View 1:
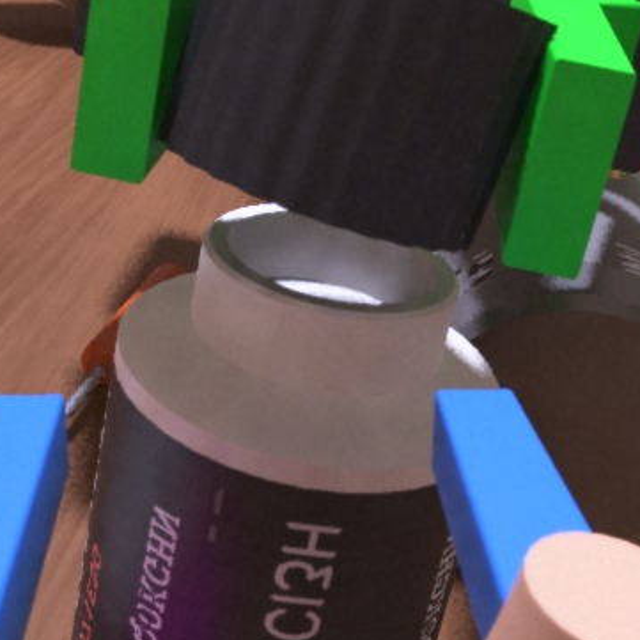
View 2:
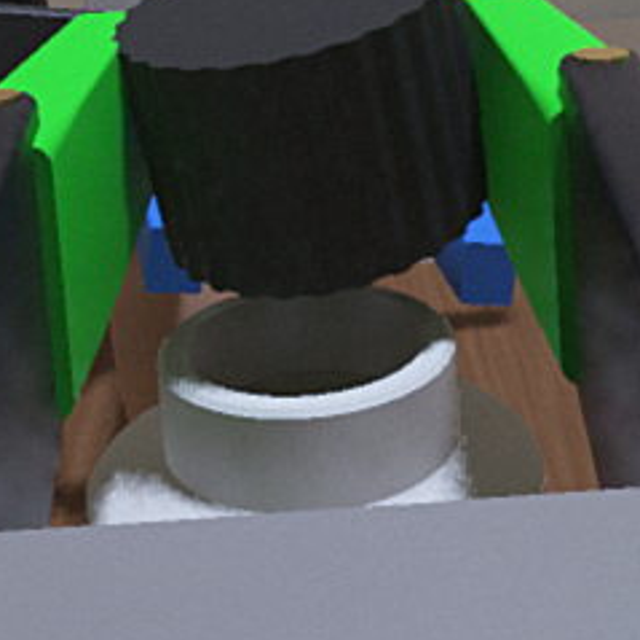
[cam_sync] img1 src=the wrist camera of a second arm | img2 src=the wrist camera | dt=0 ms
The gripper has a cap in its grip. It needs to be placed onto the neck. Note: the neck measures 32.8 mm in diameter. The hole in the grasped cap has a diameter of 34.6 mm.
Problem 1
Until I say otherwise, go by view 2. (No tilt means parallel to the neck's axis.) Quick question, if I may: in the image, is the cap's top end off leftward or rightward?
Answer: It is off 8° leftward.
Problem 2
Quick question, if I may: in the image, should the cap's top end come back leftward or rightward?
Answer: It should come back 8° rightward.
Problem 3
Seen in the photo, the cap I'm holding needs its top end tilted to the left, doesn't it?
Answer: No
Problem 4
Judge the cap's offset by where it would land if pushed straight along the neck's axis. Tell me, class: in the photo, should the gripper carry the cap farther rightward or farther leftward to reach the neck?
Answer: It should carry it farther leftward.
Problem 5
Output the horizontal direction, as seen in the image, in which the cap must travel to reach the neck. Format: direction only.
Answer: left
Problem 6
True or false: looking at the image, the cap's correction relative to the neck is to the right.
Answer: False
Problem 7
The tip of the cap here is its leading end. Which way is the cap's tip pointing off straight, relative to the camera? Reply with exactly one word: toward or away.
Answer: away
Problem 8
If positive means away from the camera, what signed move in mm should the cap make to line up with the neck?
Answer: -9.4 mm
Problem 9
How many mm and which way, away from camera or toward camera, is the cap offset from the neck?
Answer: 9.4 mm away from the camera.
